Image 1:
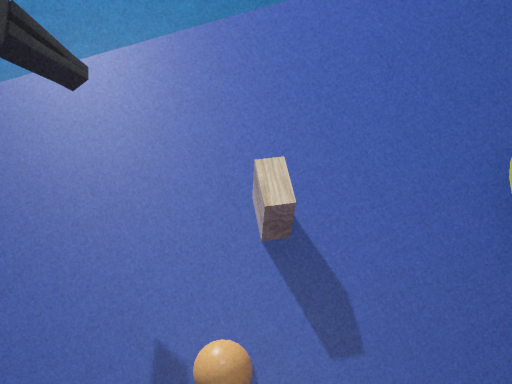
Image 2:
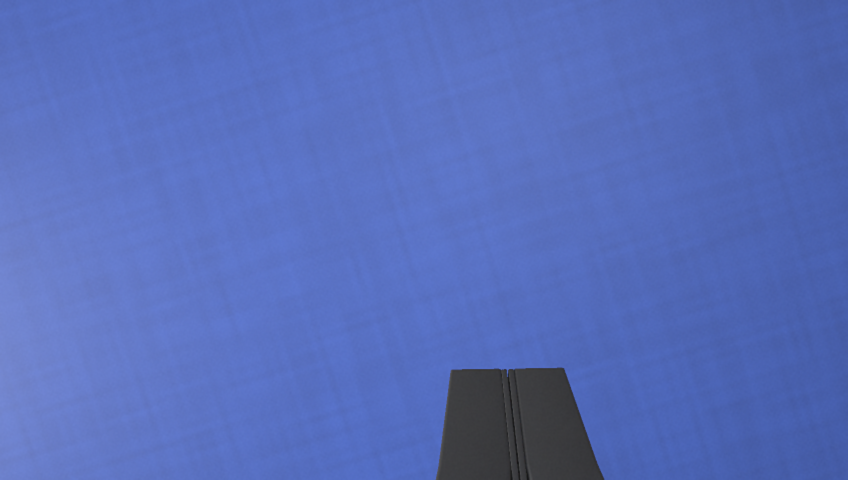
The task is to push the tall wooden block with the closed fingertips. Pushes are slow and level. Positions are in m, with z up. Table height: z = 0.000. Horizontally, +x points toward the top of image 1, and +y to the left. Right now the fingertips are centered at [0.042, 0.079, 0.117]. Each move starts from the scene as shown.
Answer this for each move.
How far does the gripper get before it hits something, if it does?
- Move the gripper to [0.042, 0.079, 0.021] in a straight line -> All the way
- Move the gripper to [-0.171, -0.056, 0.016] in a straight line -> About 0.253 m
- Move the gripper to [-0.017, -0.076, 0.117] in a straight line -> All the way
